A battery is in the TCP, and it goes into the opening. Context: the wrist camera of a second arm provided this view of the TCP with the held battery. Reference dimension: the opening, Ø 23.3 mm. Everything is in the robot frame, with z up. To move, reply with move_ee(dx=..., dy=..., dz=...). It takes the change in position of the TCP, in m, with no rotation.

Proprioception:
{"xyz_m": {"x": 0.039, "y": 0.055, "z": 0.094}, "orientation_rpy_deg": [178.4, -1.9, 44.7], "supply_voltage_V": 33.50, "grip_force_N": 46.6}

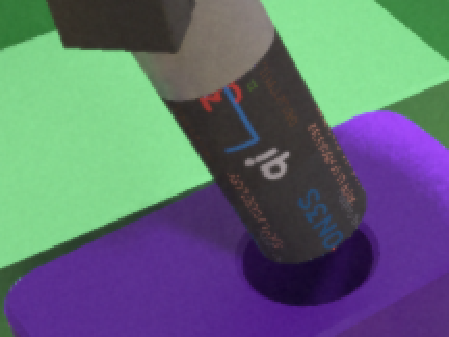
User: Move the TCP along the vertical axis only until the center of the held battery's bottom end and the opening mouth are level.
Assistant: move_ee(dx=0.000, dy=0.000, dz=-0.005)
